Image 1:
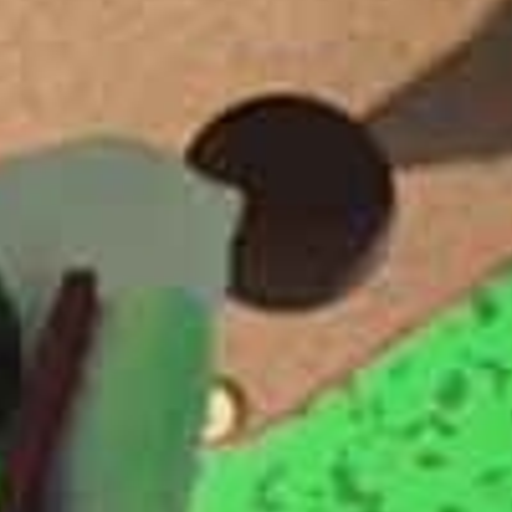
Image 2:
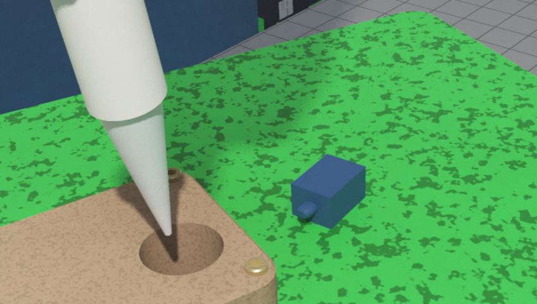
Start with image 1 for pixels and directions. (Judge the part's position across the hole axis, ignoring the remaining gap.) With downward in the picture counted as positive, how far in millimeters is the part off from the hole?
-1.8 mm

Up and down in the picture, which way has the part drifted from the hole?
Up

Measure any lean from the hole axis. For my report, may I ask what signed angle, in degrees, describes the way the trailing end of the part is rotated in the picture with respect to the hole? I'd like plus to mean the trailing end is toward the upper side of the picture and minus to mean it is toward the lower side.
+5°

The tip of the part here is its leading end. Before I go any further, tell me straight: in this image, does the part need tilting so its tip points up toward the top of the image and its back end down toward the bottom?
Yes

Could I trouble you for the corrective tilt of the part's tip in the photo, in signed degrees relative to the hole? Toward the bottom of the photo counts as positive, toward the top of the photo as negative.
-5°

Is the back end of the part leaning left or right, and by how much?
Left, 6°

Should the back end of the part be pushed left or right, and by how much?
Right, 6°

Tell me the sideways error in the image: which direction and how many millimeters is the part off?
Left, 3.8 mm
